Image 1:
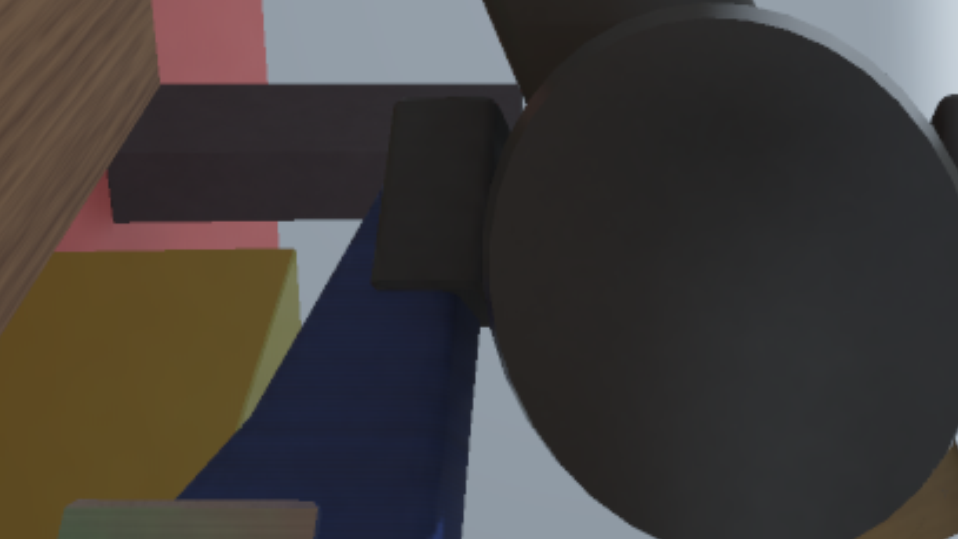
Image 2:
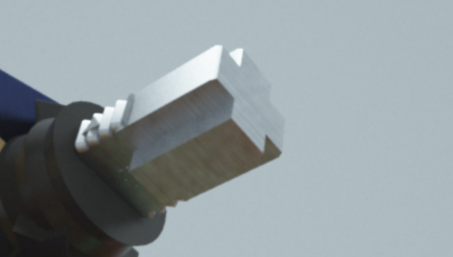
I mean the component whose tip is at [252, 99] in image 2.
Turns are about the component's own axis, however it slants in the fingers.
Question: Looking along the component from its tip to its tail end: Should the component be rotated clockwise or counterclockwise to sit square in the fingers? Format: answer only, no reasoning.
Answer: Counterclockwise

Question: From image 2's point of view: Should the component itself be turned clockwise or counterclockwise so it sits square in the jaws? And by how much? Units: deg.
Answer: 24° counterclockwise
